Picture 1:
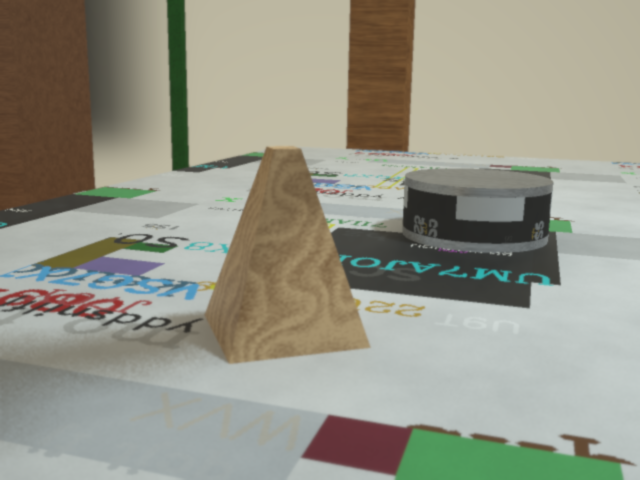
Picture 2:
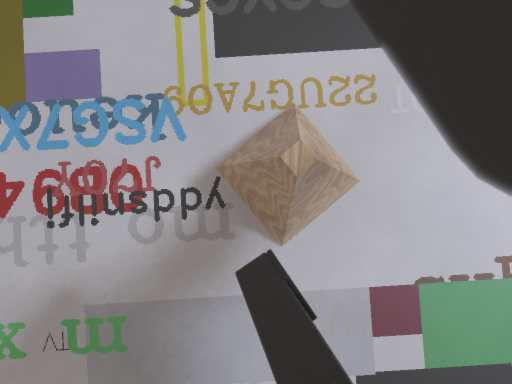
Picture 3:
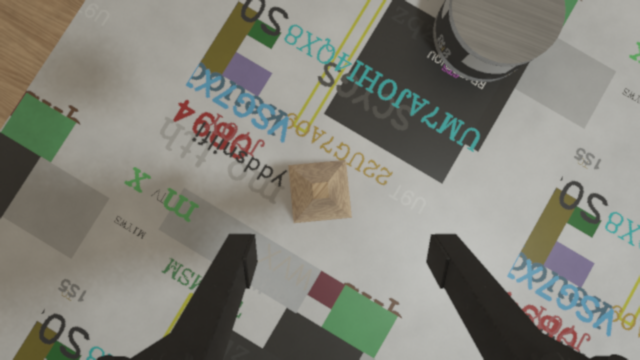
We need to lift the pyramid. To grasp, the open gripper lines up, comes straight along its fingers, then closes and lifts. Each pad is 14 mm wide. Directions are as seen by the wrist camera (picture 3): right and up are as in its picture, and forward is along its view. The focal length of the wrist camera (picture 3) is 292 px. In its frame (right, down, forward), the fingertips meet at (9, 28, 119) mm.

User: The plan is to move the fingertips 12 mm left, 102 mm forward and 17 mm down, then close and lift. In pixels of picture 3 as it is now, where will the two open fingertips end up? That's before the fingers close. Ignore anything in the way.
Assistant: (270, 238) and (363, 238)

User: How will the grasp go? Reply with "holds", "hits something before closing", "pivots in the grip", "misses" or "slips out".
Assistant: misses

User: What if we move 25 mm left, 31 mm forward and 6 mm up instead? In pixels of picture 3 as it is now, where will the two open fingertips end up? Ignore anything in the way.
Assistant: (220, 221) and (357, 221)

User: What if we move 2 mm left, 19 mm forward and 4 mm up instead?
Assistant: (262, 230) and (409, 230)

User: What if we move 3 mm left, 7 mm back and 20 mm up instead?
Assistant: (245, 200) and (427, 200)

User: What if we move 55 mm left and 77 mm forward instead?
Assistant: (199, 221) and (304, 221)

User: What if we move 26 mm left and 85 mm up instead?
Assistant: (193, 40) and (364, 40)

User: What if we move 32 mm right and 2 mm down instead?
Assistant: (334, 253) and (505, 254)

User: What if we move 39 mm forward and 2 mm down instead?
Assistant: (272, 234) and (401, 234)

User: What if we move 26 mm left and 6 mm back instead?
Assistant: (185, 251) and (365, 251)
